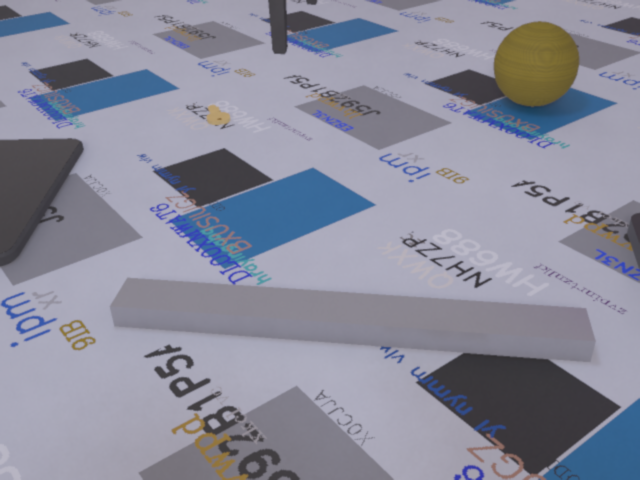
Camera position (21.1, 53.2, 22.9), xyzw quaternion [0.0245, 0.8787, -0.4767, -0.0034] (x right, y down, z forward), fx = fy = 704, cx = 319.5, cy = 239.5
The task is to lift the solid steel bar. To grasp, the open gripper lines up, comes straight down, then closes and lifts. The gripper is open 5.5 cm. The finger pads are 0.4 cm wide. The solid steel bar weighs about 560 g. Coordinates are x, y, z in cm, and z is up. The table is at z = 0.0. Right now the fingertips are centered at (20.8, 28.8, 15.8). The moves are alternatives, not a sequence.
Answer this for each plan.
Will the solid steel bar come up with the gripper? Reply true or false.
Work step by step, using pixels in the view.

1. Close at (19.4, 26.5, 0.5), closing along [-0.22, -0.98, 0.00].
Open fingertips: (326, 361) and (343, 290)
Their height above the table: 0.5 cm
Way in: clear.
The fingers overlap it by 0.8 cm from their tips.
Width at the pads: 2.4 cm
Once gripped, the pads press on it head-on.
Weight: about 560 g
Center of mass: (345, 317), 0.4 cm horizontally from the middle of where it's gripped
The pads can hold that.
Answer: true

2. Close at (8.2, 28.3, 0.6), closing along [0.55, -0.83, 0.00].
Open fingertips: (527, 308) and (624, 369)
Their height above the table: 0.6 cm
Way in: clear.
The fingers overlap it by 0.7 cm from their tips.
They meet a corner or a slope.
That's too steep for friction to hold.
Answer: false

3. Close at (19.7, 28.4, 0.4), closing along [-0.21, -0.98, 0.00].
Open fingertips: (323, 394) and (340, 315)
Their height above the table: 0.4 cm
Way in: a finger hits the solid steel bar at (338, 297).
Answer: false

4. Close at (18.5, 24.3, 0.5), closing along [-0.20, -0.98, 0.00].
Open fingertips: (343, 330) and (356, 265)
Their height above the table: 0.5 cm
Way in: a finger hits the solid steel bar at (346, 322).
Answer: false

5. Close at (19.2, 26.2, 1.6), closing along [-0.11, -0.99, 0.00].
Open fingertips: (338, 340) and (342, 270)
Their height above the table: 1.6 cm
Way in: clear.
Between the pads: nothing. They close 0.3 cm short of it.
Answer: false
